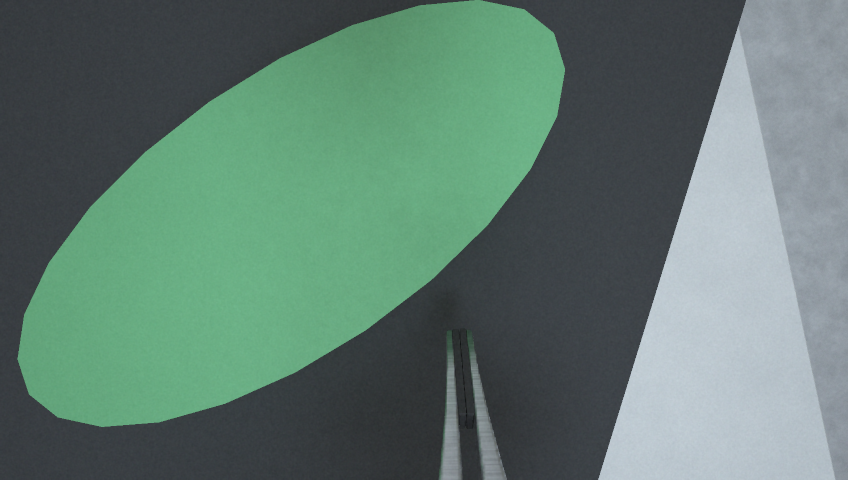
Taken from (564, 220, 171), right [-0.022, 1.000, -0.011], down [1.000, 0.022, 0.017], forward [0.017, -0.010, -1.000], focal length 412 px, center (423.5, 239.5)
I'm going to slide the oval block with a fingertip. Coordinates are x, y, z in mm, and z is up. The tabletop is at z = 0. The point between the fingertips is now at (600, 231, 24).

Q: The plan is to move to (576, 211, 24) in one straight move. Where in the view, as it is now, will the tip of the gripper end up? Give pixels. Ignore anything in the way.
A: (403, 266)

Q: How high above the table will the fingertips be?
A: 24 mm

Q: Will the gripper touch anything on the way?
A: Yes
